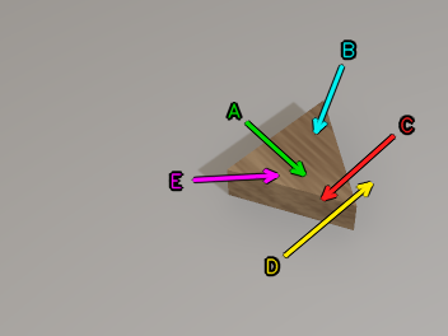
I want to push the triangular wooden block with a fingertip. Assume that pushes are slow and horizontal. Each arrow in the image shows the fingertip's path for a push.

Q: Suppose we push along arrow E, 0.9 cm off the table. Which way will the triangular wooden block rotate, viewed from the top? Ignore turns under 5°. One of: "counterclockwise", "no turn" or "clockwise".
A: counterclockwise
